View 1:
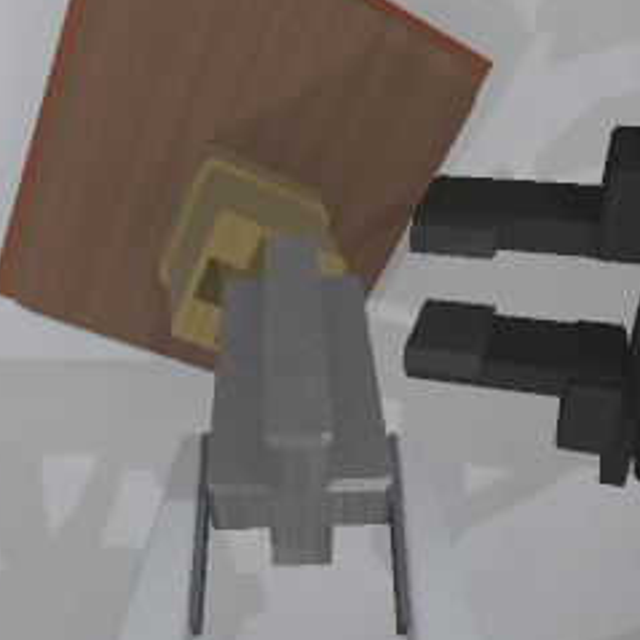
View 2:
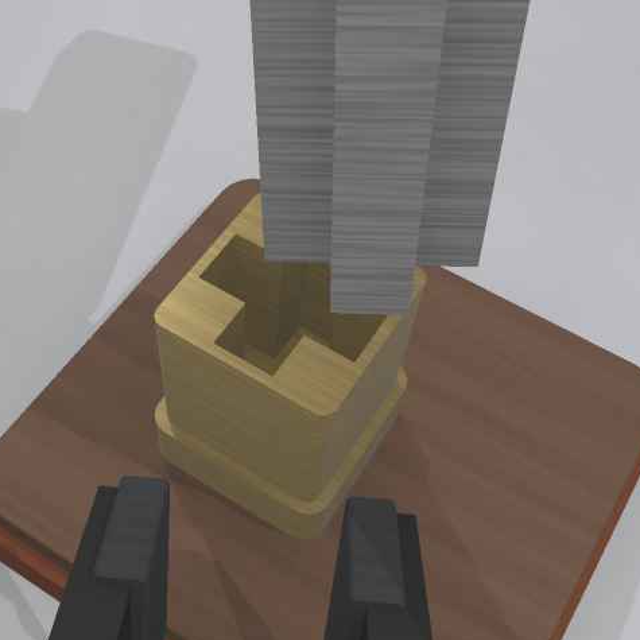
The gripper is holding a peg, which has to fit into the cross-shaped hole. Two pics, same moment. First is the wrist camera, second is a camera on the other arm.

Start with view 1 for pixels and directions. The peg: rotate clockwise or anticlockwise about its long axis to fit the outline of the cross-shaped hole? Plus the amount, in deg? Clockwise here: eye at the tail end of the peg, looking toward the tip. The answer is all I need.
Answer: 28° clockwise

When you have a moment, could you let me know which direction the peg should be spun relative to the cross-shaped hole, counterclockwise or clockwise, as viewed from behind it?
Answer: Clockwise

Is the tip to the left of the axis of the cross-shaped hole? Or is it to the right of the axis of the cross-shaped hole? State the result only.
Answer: Right

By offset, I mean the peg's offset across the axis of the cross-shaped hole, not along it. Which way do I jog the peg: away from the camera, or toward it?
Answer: away

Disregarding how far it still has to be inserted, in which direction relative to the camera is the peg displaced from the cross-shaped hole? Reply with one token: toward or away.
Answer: toward

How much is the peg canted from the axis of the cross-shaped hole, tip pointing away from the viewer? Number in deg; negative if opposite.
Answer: -3

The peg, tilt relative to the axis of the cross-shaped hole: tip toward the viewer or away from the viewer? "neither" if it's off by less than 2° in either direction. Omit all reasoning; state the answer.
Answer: Toward

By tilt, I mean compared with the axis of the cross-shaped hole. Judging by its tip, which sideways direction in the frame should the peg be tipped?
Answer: Left

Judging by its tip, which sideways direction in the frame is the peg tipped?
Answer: Right
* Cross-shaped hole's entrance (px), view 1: (257, 299)
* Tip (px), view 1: (292, 294)
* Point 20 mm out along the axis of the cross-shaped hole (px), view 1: (270, 343)
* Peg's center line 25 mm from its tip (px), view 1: (295, 371)
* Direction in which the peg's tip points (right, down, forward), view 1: [-0.03, -0.69, 0.72]
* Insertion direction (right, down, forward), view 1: [-0.16, -0.61, 0.77]
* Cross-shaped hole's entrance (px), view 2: (292, 295)
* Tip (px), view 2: (370, 245)
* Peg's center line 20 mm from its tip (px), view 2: (379, 103)
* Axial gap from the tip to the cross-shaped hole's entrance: 18.2 mm
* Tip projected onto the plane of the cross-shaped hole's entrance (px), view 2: (353, 329)
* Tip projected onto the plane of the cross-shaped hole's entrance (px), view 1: (278, 257)
